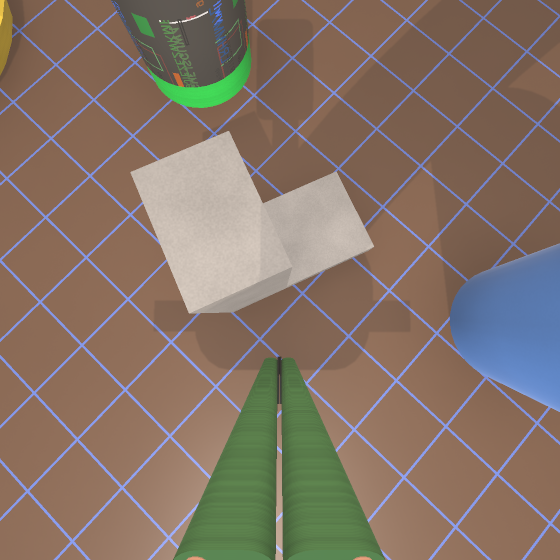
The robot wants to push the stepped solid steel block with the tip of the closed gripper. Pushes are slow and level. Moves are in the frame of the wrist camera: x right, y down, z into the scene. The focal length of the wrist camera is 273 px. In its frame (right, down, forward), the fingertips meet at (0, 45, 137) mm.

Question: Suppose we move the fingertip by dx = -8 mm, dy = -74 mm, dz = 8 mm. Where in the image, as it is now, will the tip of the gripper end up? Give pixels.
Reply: (263, 226)

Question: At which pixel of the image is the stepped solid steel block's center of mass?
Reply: (248, 243)

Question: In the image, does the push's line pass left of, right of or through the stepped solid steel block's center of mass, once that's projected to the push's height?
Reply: Right of it

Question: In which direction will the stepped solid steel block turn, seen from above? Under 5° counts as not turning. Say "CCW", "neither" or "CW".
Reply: CCW
